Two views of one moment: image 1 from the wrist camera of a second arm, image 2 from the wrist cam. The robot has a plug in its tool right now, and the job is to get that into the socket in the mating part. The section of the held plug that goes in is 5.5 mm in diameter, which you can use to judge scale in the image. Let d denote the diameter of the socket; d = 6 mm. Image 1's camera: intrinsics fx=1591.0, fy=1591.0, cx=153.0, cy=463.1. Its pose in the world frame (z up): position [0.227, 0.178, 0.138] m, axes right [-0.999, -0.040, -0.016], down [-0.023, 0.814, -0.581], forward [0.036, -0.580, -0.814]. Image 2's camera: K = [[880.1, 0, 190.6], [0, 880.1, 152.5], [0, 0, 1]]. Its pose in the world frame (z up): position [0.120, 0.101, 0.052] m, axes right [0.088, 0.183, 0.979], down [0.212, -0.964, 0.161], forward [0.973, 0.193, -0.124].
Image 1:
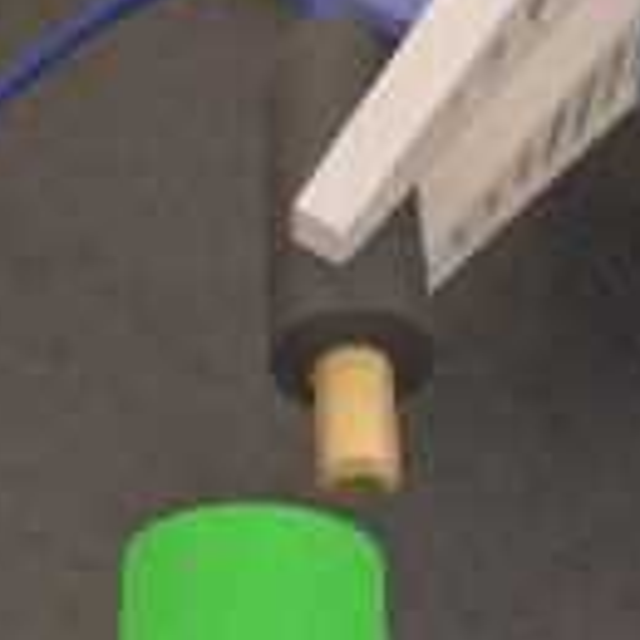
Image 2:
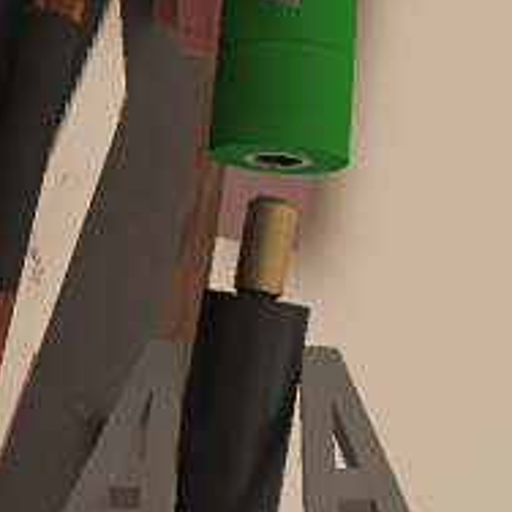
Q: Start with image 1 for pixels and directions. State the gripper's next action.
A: Tilt the plug's back end 5 degrees toward the viewer, pivoting on its tip. Shift the plug 7.1 mm to the left and 0.6 mm toward the viewer. Then slide it straight in.
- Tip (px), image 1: (360, 490)
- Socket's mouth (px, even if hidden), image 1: (252, 565)
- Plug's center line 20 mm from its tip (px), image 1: (345, 268)
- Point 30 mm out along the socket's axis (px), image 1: (255, 205)
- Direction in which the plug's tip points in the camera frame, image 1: [-0.02, 0.81, -0.58]
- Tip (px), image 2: (273, 199)
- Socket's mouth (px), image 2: (277, 159)
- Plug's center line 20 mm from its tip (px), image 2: (242, 382)
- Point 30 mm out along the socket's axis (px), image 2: (259, 419)
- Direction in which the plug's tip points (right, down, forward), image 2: [0.18, -0.97, 0.18]
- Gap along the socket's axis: 5.9 mm
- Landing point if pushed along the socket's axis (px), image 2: (277, 146)
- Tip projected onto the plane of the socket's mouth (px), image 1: (362, 569)
